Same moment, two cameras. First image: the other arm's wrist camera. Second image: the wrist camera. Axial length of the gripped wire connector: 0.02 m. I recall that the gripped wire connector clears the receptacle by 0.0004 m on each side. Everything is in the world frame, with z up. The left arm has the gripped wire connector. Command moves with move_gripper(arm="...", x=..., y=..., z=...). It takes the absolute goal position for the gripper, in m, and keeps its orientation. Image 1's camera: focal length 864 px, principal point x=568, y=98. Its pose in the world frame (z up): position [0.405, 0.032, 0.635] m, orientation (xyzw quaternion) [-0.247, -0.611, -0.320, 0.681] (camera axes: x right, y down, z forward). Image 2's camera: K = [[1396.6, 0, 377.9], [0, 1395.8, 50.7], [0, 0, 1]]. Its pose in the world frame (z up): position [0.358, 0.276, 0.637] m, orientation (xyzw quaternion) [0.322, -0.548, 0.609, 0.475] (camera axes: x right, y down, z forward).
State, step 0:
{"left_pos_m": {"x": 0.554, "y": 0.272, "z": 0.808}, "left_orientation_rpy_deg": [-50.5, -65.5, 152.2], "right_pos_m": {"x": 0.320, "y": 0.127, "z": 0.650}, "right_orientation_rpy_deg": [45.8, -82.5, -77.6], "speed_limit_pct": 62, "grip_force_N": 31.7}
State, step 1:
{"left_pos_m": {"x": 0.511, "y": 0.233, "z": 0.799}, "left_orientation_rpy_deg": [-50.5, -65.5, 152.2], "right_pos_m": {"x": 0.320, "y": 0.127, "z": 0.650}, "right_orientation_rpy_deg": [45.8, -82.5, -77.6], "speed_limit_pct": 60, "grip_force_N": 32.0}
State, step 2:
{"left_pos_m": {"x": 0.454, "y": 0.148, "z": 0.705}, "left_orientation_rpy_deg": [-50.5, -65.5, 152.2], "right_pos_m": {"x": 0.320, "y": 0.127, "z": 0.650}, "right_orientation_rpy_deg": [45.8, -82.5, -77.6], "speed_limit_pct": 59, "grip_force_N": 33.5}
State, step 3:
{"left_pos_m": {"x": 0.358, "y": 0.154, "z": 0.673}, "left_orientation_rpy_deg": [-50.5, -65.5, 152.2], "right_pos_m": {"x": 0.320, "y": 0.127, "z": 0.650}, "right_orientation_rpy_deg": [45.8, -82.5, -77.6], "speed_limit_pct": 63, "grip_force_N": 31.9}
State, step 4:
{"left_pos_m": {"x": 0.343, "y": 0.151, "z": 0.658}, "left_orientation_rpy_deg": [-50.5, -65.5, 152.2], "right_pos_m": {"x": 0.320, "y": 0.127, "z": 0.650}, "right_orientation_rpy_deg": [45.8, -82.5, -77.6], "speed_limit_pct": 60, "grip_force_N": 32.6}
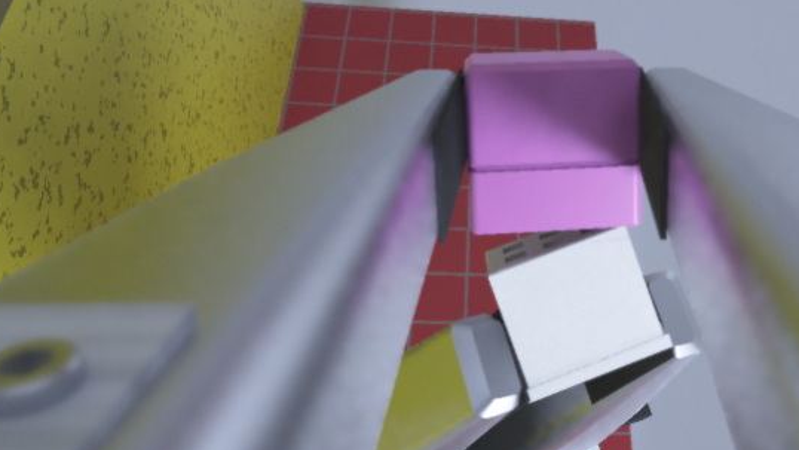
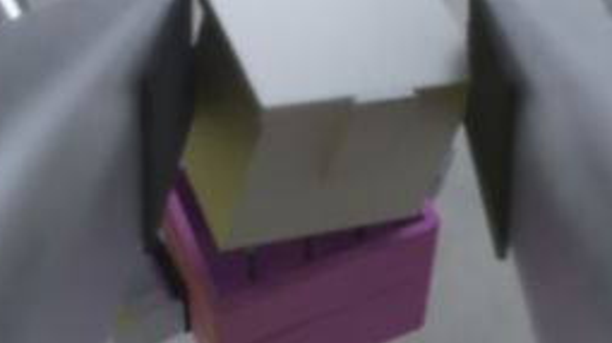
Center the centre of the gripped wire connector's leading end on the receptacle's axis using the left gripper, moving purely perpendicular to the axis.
move_gripper(arm="left", x=0.343, y=0.151, z=0.658)

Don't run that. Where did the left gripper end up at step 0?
{"x": 0.554, "y": 0.272, "z": 0.808}
